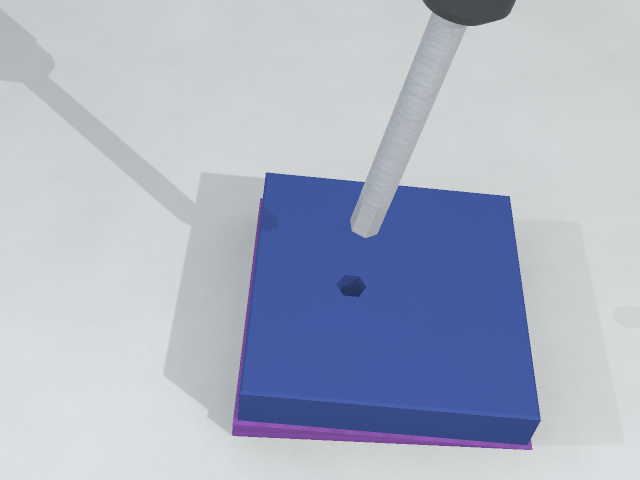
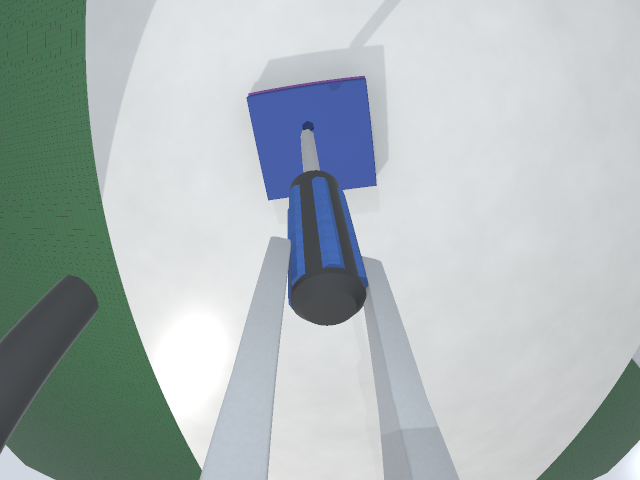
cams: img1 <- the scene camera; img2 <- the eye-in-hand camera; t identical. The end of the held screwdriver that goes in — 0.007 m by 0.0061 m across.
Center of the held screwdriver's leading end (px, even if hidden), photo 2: (306, 134)
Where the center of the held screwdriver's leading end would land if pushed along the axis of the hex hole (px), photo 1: (351, 286)
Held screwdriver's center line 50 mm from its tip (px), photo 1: (438, 46)
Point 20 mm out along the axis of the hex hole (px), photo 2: (307, 133)
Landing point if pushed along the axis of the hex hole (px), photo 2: (307, 127)
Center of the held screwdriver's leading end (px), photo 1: (363, 228)
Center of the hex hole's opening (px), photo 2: (308, 126)
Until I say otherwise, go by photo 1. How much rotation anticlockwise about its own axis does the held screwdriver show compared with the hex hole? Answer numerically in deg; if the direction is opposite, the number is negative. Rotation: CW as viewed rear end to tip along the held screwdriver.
-23
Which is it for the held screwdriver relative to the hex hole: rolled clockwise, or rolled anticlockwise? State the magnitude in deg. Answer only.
Clockwise, 23 degrees
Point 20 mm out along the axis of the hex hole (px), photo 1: (361, 231)
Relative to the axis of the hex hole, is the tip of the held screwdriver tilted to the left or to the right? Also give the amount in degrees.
Left, 9 degrees
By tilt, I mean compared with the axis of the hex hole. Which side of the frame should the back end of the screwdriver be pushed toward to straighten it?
Left
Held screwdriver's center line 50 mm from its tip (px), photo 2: (312, 177)
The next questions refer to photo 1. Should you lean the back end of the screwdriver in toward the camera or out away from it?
toward
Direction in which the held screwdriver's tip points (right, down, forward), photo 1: [-0.25, 0.67, 0.70]
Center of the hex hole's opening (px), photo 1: (351, 285)
